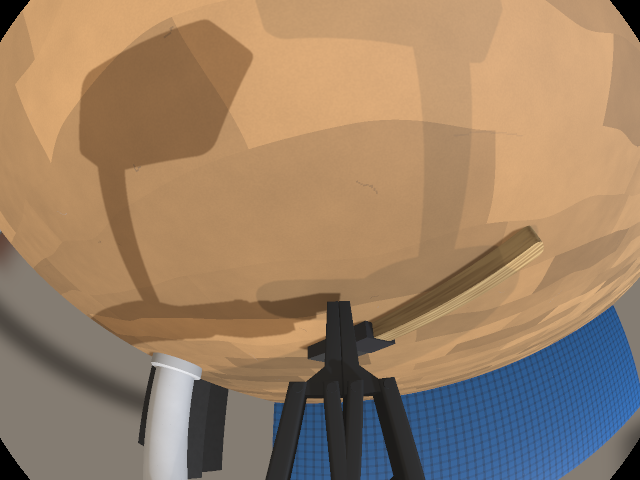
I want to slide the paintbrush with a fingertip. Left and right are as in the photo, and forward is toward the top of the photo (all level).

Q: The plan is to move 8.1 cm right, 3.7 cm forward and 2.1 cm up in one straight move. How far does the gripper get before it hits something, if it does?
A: All the way

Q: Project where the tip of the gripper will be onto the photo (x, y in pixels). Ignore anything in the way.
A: (505, 297)
